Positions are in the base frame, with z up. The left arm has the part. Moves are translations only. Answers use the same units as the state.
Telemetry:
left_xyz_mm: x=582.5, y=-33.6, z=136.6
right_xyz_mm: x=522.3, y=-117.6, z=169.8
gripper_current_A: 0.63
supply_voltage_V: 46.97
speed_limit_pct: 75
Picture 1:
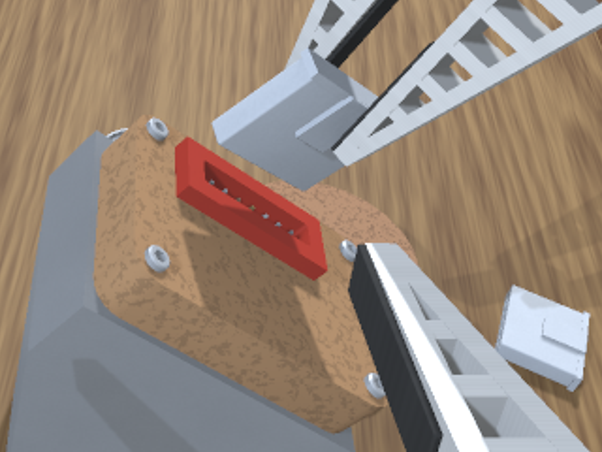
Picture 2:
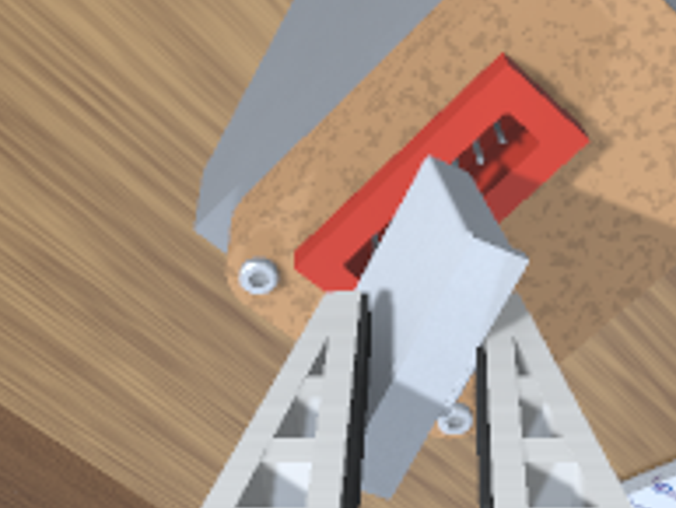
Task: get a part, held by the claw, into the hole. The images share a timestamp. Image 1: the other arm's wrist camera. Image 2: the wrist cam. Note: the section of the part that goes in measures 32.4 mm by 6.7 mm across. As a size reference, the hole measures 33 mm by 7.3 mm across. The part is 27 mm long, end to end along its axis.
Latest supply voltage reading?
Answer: 46.97 V
